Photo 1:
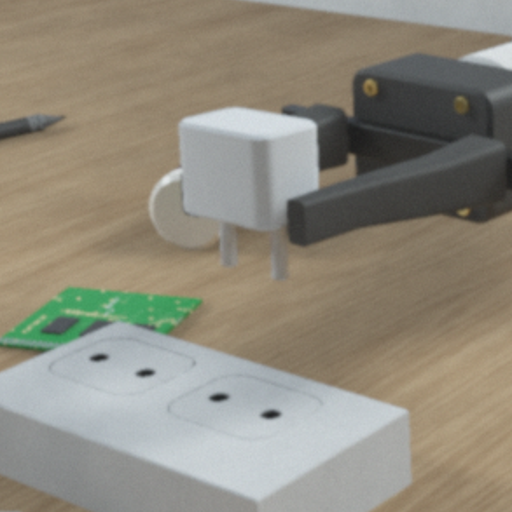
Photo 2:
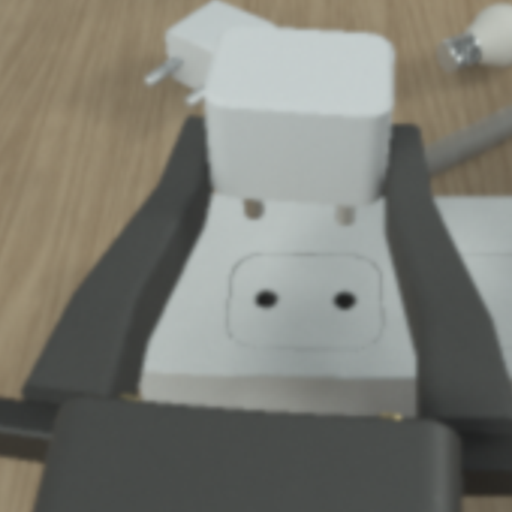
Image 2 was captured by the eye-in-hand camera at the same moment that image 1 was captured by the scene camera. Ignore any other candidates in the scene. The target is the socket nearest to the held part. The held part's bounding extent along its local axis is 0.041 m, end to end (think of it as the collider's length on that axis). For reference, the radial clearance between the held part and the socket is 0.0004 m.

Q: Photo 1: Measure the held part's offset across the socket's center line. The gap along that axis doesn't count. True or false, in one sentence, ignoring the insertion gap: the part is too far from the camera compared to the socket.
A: True, it is too far from the camera.
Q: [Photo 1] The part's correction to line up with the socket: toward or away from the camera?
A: Toward
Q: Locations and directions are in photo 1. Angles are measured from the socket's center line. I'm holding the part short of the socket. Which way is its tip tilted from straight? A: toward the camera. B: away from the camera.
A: A
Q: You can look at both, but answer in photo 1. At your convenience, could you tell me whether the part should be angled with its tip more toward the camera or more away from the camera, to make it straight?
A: Away
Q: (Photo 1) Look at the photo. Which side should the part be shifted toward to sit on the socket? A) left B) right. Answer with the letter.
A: A
